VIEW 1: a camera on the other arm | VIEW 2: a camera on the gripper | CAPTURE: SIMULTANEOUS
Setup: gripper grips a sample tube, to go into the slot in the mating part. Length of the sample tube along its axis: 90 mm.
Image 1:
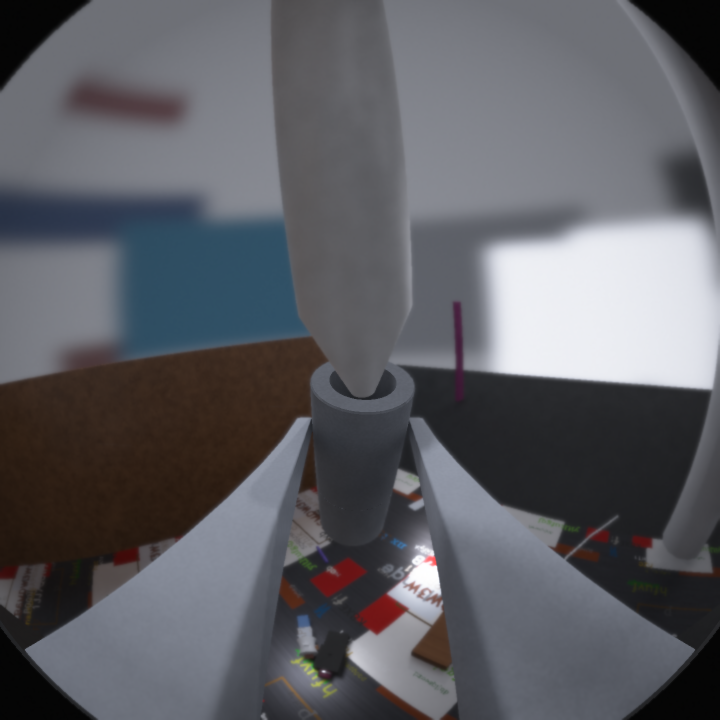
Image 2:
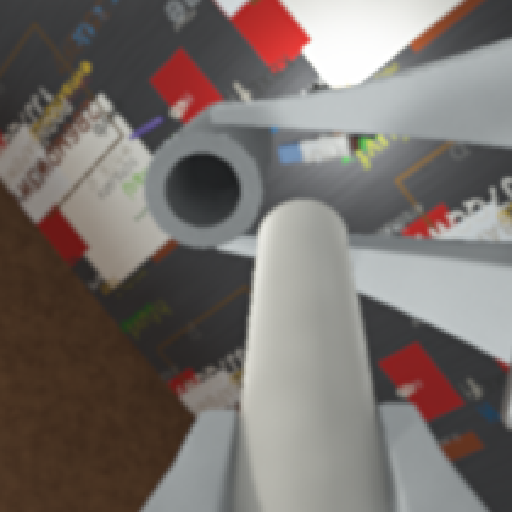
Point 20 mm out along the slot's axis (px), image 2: (189, 213)
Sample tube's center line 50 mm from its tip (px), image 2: (306, 344)
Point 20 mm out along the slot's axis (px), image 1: (368, 306)
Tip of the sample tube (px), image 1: (362, 390)

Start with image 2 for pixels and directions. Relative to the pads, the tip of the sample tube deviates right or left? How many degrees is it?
0°

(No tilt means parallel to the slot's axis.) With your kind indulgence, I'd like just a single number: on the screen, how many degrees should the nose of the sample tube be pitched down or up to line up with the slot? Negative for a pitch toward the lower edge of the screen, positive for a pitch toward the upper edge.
-8°
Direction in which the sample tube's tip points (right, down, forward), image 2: [0.00, -0.46, 0.89]
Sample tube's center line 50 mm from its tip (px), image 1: (333, 76)
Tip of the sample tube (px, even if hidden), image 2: (302, 209)
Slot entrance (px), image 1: (363, 379)
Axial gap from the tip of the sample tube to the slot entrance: 12.1 mm
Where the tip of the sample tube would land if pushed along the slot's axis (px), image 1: (358, 440)
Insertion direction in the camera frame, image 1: [-0.06, 0.88, 0.47]

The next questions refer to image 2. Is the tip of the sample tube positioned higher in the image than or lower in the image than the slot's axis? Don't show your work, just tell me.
Lower

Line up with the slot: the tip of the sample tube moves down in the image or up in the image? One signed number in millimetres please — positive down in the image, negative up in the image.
-1.5
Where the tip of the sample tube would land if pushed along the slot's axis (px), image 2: (301, 196)
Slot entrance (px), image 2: (202, 190)
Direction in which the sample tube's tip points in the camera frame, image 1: [0.08, 0.88, 0.48]
